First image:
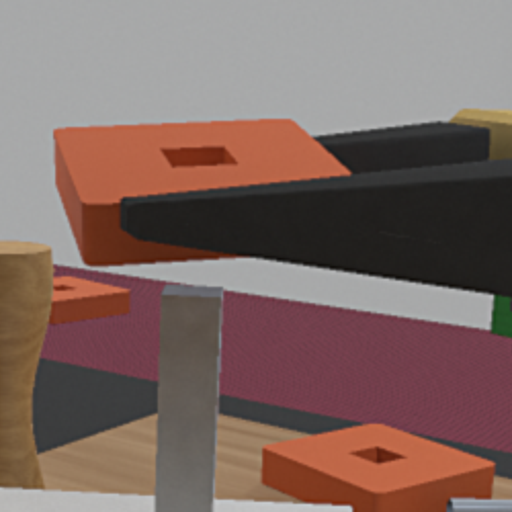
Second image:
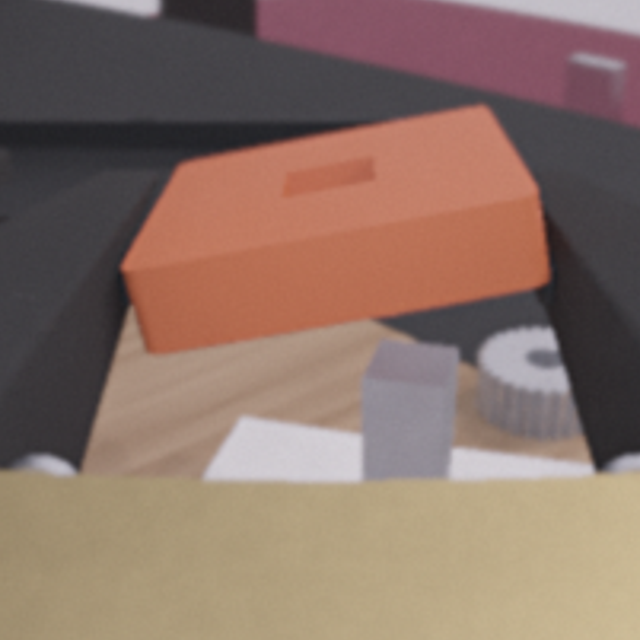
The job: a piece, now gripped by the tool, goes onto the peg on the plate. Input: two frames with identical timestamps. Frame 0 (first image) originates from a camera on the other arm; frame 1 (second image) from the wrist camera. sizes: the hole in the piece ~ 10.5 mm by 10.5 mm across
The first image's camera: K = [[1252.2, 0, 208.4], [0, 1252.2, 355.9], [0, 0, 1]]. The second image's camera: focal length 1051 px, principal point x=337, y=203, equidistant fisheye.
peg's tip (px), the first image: x=192, y=290
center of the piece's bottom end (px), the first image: x=198, y=214
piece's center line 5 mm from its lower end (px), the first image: x=198, y=184
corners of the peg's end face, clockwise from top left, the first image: x=165, y=284, x=223, y=287, x=221, y=297, x=161, y=294
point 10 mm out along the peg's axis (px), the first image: x=195, y=231
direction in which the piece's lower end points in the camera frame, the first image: [-0.01, 0.91, 0.42]
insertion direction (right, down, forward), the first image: [-0.04, 0.97, 0.23]
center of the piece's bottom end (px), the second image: x=345, y=253
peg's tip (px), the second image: x=411, y=362
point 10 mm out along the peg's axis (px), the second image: x=414, y=288
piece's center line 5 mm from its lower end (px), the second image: x=336, y=213
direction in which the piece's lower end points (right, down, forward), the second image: [0.20, 0.94, 0.29]
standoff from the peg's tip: 13.9 mm
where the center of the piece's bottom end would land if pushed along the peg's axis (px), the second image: x=344, y=357
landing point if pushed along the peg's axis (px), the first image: x=195, y=299
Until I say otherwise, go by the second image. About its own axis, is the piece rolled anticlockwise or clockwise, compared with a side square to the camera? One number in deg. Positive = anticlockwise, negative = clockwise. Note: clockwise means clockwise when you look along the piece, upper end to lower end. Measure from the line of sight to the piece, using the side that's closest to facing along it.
-4
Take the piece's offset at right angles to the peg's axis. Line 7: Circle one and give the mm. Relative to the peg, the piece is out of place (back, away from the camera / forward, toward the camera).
Back, away from the camera, 1.0 mm
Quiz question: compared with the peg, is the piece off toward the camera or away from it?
Away from it
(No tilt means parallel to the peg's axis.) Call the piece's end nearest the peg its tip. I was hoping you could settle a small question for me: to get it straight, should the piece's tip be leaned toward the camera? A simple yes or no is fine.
No
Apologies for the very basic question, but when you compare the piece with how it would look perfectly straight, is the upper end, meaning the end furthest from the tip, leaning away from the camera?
Yes
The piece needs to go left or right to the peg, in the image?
Right
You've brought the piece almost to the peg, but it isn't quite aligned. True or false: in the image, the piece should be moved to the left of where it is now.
False
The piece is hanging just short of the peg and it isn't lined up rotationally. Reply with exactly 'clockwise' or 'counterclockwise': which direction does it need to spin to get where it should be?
clockwise
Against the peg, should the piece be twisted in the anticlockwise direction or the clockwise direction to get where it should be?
clockwise
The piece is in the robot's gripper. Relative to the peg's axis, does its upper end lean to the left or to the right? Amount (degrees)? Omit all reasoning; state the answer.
11 degrees left
